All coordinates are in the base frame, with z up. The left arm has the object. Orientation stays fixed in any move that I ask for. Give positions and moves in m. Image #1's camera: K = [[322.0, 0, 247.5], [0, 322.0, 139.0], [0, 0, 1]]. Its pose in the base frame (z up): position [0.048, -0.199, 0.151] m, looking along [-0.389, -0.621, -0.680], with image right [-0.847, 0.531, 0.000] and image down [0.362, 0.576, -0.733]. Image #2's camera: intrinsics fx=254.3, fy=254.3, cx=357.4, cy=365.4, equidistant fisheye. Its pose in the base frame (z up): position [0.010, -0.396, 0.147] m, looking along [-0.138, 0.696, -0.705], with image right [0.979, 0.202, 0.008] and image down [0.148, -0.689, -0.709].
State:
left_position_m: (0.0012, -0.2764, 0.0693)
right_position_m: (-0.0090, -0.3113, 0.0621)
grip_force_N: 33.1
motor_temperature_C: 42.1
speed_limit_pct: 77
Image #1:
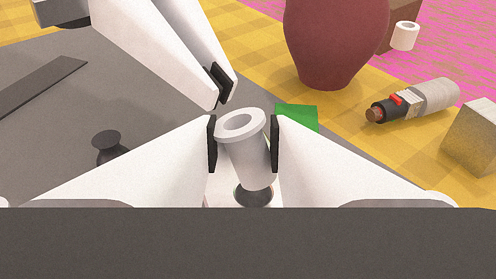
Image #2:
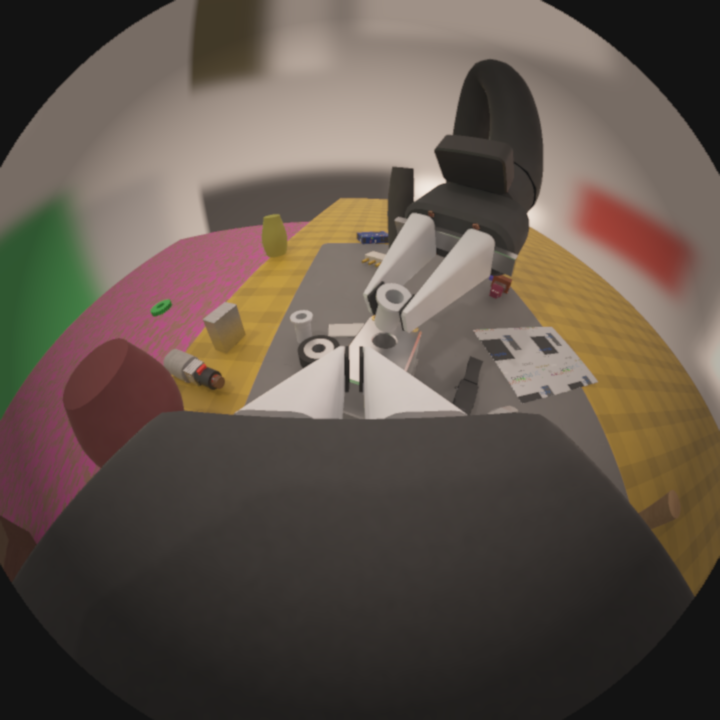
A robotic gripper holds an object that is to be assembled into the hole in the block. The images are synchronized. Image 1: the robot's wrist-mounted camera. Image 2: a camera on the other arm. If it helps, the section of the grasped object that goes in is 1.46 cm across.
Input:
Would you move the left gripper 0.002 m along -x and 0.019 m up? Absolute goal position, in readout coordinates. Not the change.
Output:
(-0.0008, -0.2764, 0.0883)

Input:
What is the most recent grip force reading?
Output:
33.1 N
